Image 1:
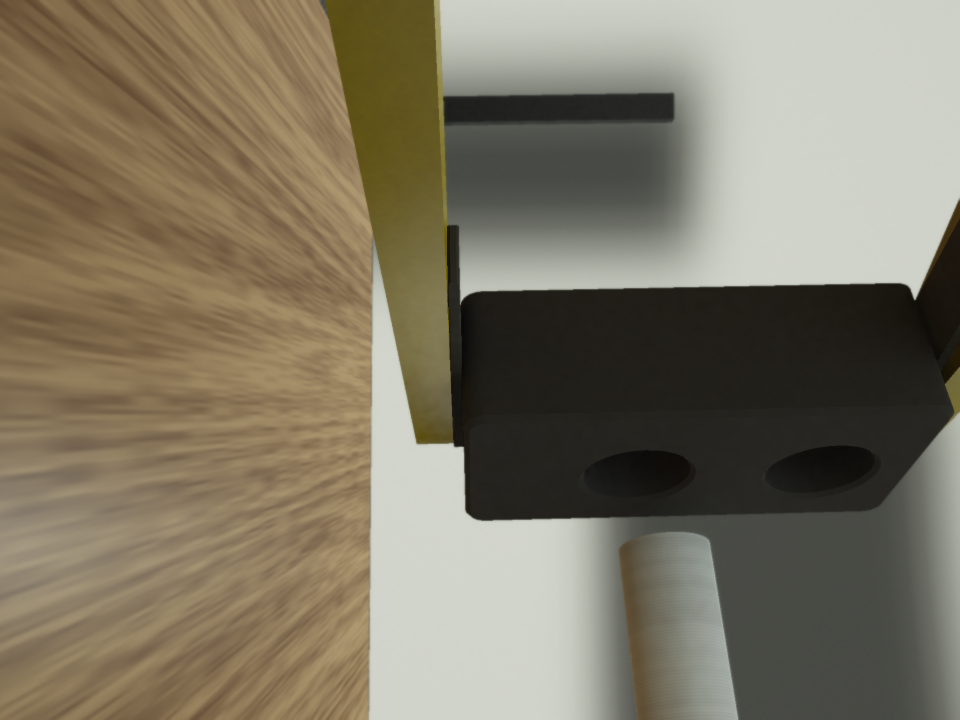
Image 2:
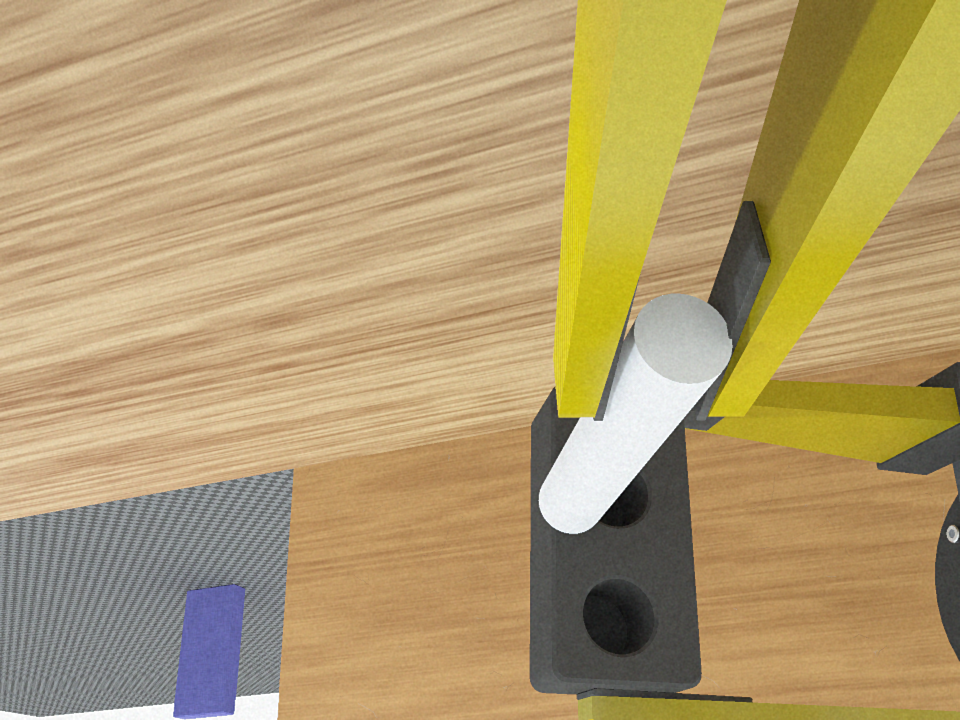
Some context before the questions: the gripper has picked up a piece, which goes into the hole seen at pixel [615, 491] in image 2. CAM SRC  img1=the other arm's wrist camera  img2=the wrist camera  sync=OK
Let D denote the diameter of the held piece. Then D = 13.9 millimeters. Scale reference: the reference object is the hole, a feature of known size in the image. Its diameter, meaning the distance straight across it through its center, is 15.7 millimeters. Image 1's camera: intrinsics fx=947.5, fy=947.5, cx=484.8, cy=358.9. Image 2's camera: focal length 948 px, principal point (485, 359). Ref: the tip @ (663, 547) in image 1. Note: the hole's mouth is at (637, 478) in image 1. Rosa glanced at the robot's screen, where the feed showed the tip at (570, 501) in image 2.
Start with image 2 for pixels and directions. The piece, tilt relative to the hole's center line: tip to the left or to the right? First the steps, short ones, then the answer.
Tip at (570, 501)
50 mm back along its center line: (629, 415)
If it were straight, that would be at (648, 415)
The difference has a component of 18.7 px to the left
At about 5.77 px/mm, that's 18.7 / 5.77 = 3.2 mm
Its rear end leans asin(3.2 / 50) = 4° that way, so its tip points to the right
=> Right
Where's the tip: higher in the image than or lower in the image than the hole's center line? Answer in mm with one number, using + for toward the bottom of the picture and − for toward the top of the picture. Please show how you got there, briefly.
Tip at (570, 501), hole at (615, 491)
Gap along the axis ≈ 6.0 mm
Pushed straight in, it lands at (563, 509)
Its miss has a component of 20.9 px toward the bottom of the picture
Scale that way ≈ 4.38 px/mm
Offset = 20.9 / 4.38 = 4.8 mm
=> 4.8
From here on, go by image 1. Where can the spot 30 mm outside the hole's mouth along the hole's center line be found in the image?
(665, 686)
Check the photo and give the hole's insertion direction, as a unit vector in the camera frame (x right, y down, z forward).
[-0.03, -0.83, 0.56]
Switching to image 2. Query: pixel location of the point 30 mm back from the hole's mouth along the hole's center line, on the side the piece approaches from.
(661, 445)
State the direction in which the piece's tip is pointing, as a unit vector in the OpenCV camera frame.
[-0.11, 0.42, 0.90]
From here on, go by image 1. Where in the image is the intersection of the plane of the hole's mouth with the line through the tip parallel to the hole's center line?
(658, 511)
